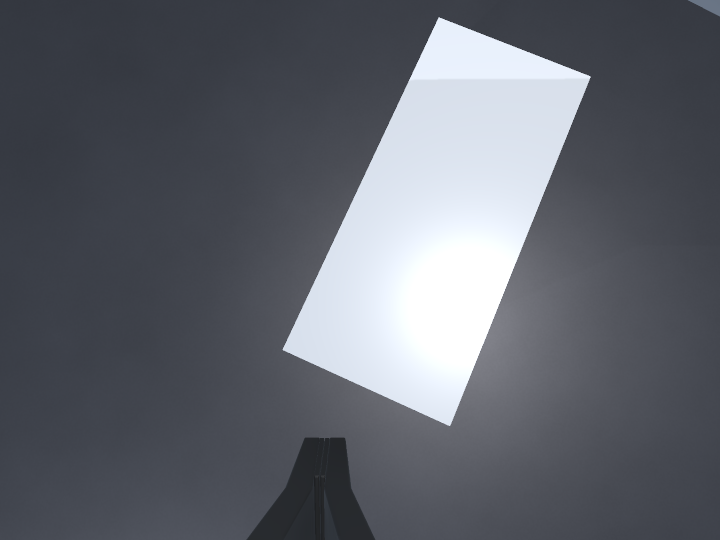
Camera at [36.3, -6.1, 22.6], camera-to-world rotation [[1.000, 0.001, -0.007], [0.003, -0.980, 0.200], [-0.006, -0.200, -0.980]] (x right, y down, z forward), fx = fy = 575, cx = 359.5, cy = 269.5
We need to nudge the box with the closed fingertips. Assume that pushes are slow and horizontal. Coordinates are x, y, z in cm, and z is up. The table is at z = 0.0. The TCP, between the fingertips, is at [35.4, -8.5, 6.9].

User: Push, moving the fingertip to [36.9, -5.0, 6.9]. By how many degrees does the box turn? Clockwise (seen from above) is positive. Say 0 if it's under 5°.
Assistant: 0

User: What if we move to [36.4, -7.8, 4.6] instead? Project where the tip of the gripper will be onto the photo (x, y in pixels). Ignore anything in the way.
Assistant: [363, 441]

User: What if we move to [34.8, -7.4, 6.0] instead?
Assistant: [307, 431]

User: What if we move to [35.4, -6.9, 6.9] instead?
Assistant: [326, 417]

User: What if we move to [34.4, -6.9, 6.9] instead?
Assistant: [291, 415]
